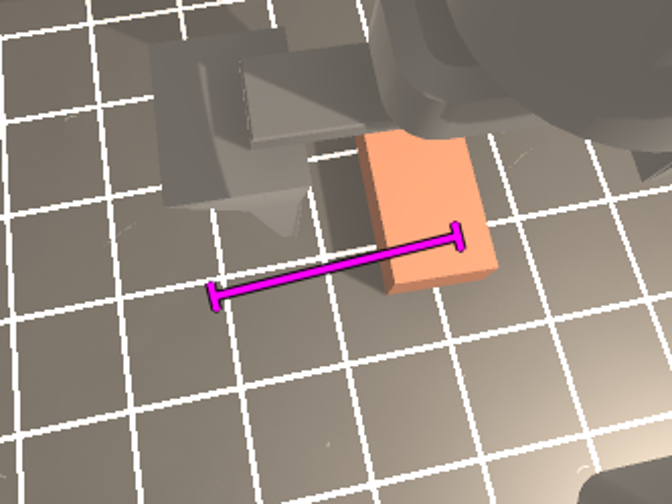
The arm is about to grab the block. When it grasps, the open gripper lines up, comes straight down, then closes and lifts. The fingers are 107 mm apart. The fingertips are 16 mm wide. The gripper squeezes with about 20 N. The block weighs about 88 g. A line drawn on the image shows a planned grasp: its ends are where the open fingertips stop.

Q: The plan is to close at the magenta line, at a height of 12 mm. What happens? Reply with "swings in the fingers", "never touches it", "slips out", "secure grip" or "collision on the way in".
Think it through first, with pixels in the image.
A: Open fingertips: (213, 296) and (457, 236)
Way in: a finger hits the block at (474, 245).
Answer: collision on the way in
